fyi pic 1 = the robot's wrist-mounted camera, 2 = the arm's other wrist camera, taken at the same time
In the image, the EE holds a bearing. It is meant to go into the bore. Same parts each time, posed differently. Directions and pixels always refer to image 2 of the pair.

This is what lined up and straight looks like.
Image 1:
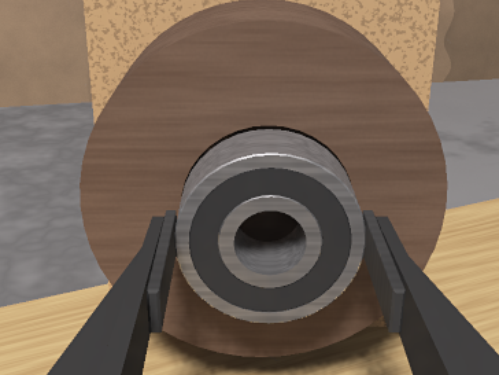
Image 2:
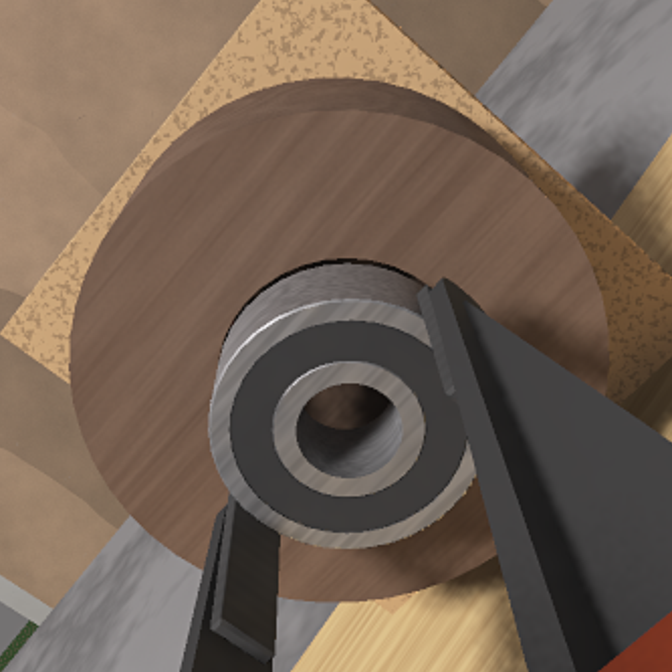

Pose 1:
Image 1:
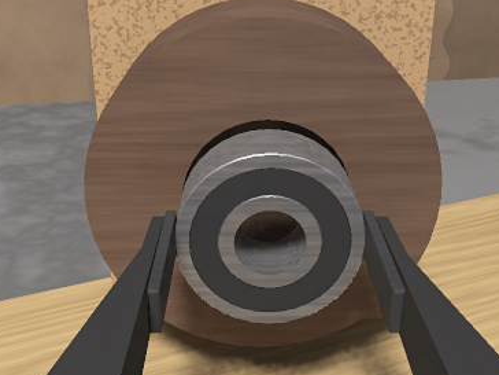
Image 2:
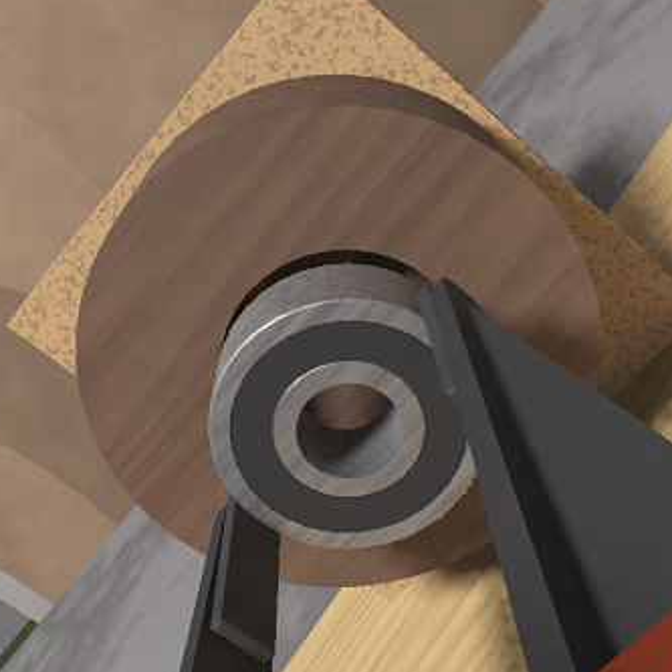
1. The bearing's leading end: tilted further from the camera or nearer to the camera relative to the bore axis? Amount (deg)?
0°
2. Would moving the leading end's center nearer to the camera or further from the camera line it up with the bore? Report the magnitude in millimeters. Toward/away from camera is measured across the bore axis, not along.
Further, 0.1 mm

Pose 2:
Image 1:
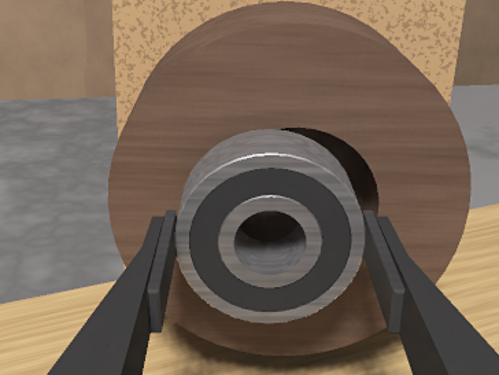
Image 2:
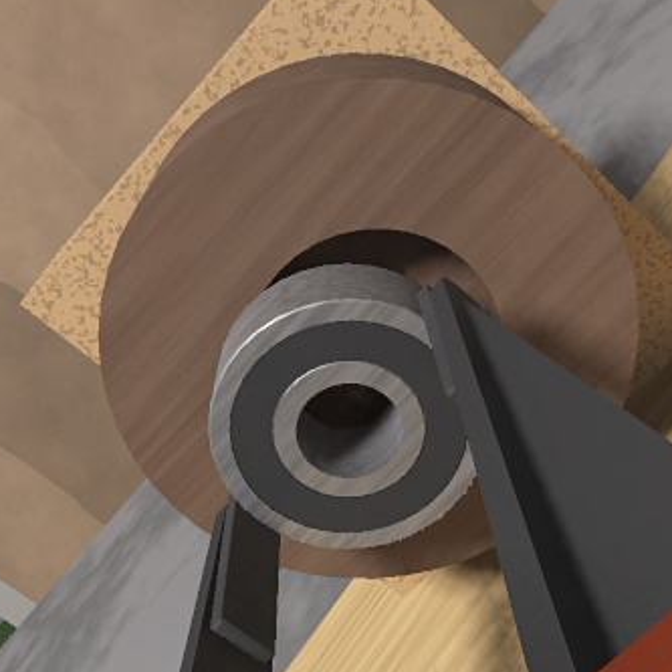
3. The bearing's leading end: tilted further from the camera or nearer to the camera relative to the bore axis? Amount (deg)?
0°
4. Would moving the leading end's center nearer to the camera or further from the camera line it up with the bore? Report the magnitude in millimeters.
Nearer, 3.4 mm

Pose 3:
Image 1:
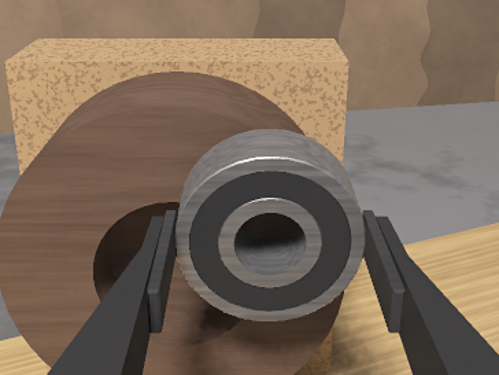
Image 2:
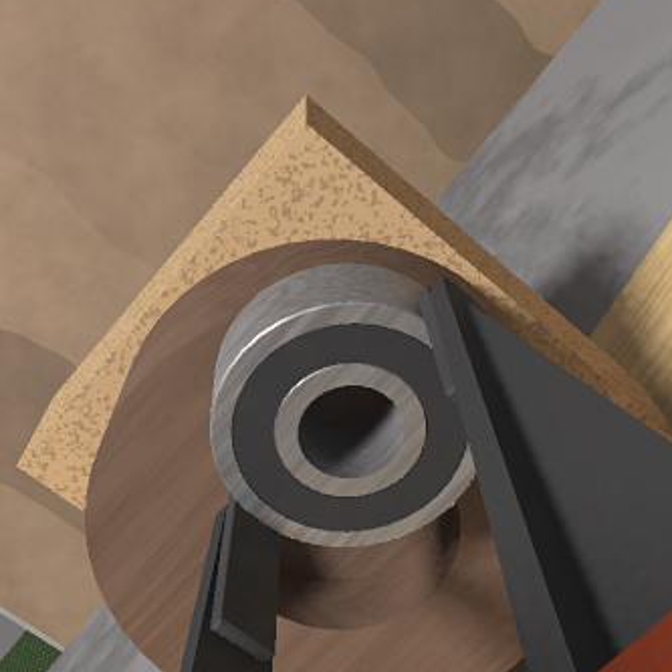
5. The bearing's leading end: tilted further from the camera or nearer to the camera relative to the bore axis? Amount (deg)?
Nearer, 2°
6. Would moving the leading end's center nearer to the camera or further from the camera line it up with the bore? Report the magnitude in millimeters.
Further, 29.7 mm

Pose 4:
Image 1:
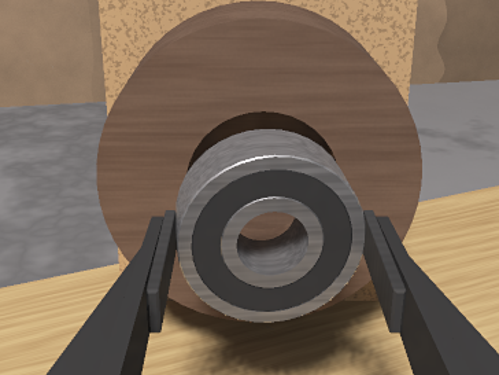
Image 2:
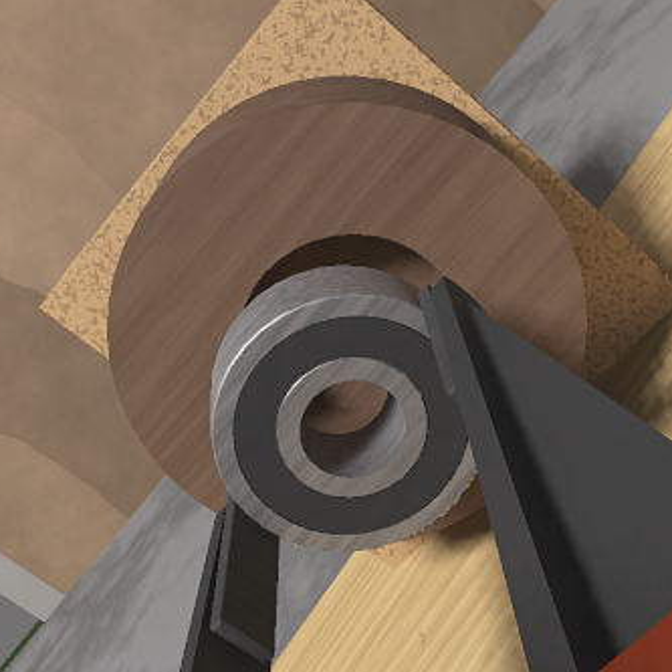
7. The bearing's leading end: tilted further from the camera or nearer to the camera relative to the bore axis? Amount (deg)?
Further, 3°
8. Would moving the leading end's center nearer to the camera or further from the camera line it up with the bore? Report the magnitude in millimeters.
Further, 1.8 mm
